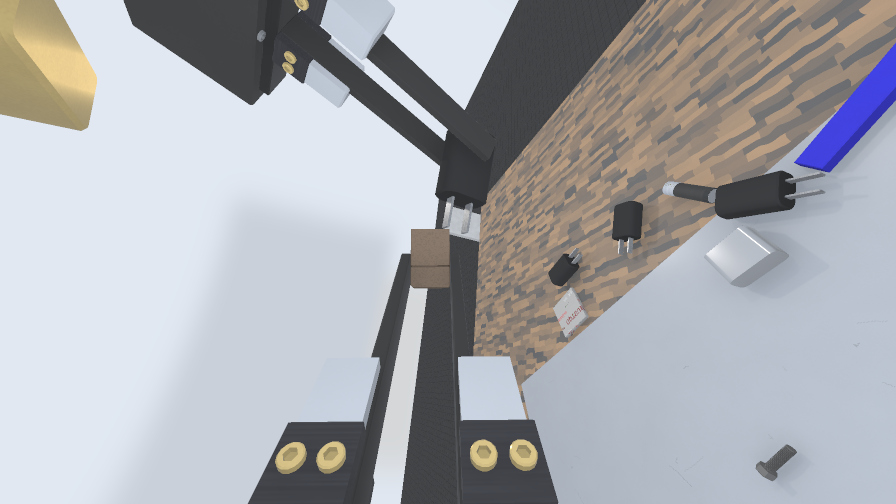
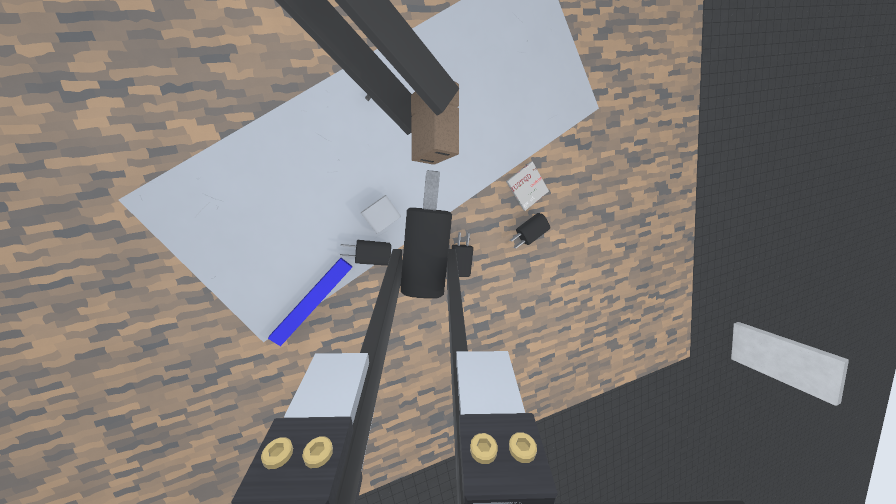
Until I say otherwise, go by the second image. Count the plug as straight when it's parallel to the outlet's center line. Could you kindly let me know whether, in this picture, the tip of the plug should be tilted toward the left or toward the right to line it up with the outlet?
The tip should be tilted toward the left.
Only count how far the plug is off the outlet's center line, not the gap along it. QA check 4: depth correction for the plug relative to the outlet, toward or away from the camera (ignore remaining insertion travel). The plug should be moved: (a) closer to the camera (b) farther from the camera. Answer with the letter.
a
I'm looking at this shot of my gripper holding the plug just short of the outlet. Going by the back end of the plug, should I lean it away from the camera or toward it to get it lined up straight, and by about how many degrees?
Toward the camera, 8°
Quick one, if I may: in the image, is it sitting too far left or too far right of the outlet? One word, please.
left
